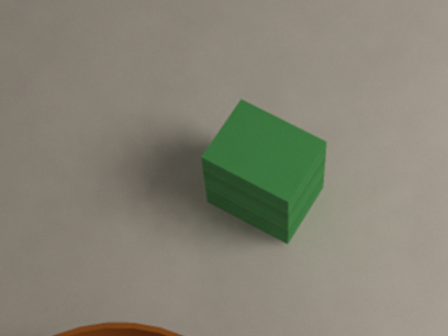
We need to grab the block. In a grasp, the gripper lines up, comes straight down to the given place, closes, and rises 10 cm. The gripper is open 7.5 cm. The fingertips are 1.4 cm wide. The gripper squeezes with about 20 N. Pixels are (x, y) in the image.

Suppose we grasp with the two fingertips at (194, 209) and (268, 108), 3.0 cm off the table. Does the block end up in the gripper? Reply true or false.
true
